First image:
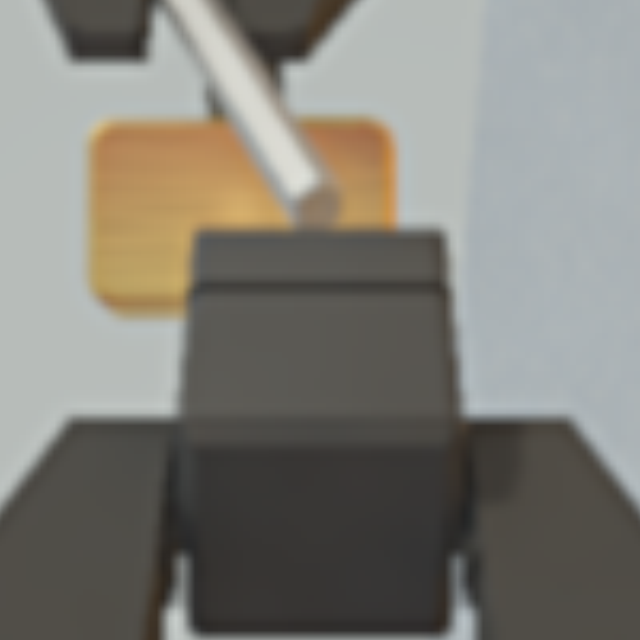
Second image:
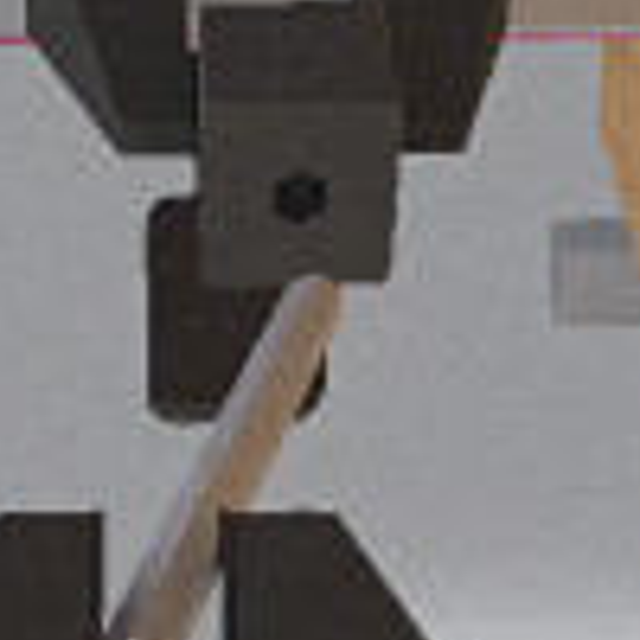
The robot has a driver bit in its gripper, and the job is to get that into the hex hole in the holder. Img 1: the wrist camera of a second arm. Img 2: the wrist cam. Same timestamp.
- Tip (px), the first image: (318, 208)
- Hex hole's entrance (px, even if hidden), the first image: (319, 337)
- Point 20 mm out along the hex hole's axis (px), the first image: (319, 199)
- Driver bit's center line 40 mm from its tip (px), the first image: (199, 21)
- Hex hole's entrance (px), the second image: (300, 197)
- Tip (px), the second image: (316, 297)
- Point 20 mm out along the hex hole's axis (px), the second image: (313, 307)
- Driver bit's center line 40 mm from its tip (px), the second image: (180, 568)
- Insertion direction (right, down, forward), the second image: [0.01, -0.65, 0.76]
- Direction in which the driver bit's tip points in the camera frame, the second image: [0.31, -0.60, 0.74]
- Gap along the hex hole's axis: 24.0 mm
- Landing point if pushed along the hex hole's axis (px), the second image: (300, 164)
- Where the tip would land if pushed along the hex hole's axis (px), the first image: (318, 373)
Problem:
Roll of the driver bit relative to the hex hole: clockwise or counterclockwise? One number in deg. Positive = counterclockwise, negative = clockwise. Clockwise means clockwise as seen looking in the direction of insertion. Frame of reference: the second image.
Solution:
1
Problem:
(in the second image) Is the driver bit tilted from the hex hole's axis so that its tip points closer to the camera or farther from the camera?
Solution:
Farther
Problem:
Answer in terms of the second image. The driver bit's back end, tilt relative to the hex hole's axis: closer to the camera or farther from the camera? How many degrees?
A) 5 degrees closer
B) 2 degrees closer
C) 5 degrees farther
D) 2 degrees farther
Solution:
A
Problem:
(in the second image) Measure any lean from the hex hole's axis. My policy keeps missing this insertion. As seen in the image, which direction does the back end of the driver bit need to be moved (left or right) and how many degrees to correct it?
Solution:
Right, 17 degrees
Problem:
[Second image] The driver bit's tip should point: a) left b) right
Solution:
a
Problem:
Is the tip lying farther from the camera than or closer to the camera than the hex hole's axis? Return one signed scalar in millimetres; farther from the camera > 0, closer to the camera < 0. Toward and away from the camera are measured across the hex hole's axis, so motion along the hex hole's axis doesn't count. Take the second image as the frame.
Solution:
-3.3
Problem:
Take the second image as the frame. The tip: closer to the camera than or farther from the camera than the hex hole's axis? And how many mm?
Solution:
Closer, 3.3 mm
